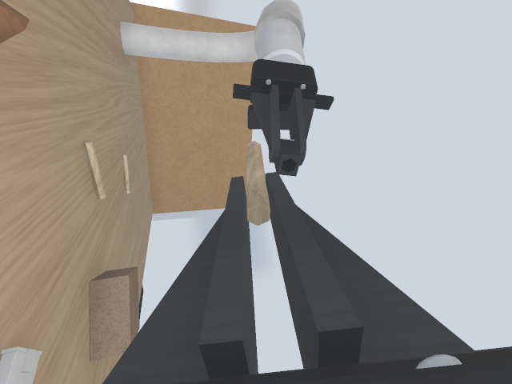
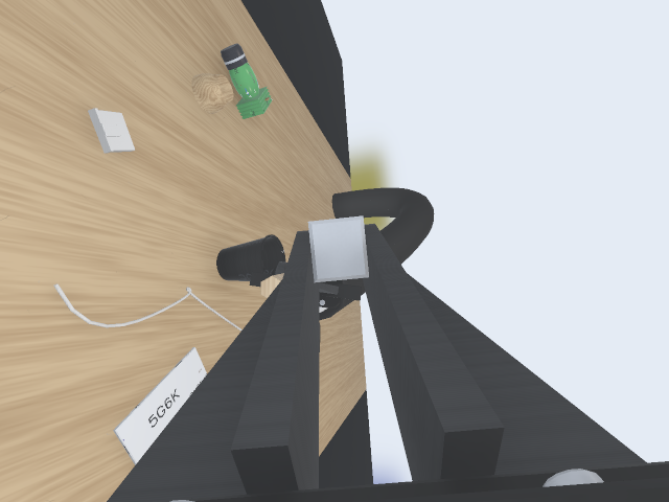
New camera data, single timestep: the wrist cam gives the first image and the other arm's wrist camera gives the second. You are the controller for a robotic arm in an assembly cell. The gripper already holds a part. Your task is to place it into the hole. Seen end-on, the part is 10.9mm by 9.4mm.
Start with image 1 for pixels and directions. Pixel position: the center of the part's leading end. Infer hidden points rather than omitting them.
x=253, y=148

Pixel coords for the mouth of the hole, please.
x=288, y=165

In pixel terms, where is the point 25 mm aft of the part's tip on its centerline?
x=254, y=162

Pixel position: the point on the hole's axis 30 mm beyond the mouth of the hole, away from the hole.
x=295, y=187

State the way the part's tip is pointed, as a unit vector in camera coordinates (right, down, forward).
[-0.01, -0.52, 0.86]

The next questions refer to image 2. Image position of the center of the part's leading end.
x=271, y=288

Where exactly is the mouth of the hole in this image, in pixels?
x=337, y=246

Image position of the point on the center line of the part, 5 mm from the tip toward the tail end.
x=274, y=287

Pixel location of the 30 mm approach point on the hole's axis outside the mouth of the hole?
x=336, y=245

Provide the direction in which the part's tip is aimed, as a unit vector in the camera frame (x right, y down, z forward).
[-0.02, -0.04, -1.00]

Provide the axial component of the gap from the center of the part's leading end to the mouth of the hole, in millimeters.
8

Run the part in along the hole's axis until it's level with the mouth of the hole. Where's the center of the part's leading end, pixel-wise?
x=267, y=291

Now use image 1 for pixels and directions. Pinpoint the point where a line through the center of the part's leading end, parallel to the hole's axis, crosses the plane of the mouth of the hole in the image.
x=253, y=143

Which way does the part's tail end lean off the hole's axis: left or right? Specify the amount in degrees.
1° right

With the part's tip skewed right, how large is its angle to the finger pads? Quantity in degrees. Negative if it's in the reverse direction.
2

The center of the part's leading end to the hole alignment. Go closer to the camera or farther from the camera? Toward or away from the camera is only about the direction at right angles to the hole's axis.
Farther

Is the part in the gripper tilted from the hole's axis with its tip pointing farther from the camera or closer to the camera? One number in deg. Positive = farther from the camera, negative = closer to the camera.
4

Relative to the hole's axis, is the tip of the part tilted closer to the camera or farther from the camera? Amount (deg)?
4° farther

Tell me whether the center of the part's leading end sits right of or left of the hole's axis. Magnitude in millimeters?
23 mm left

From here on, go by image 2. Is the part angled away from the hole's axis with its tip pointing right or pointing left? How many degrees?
0°

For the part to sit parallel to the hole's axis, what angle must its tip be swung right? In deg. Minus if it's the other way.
0
